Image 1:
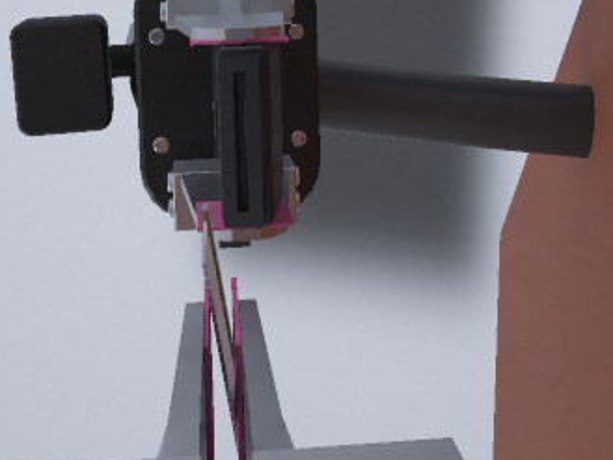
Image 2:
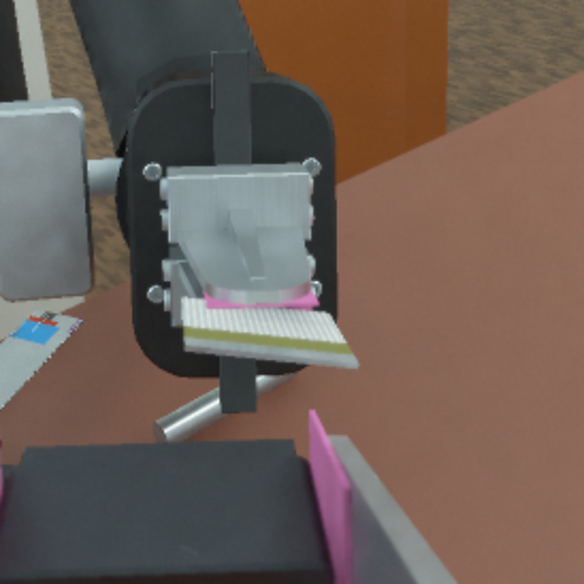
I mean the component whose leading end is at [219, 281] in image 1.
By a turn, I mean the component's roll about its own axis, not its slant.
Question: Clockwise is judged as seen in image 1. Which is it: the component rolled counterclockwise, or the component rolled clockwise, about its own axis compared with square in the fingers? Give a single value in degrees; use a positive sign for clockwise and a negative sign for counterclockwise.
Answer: -8.2
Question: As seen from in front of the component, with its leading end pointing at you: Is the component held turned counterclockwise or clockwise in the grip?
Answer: clockwise
